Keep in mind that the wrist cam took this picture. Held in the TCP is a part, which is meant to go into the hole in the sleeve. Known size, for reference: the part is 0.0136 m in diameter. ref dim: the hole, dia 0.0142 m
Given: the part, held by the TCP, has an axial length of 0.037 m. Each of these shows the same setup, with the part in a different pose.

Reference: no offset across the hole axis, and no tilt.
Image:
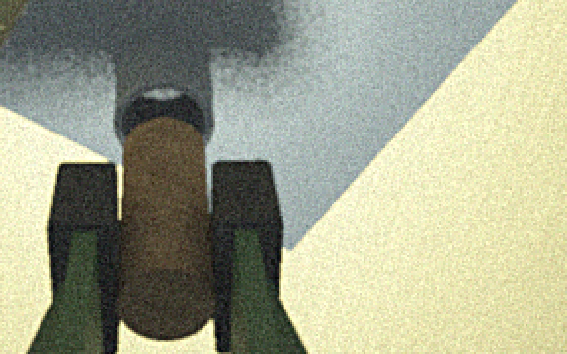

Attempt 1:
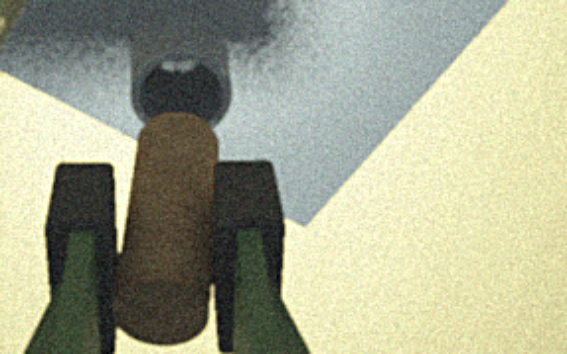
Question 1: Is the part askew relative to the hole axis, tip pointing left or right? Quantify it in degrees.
Right, 5°
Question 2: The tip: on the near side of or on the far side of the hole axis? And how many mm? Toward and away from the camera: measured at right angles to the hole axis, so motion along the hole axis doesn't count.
Far side, 2.4 mm
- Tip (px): (177, 146)
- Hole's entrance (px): (181, 96)
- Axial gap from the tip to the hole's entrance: 11.4 mm
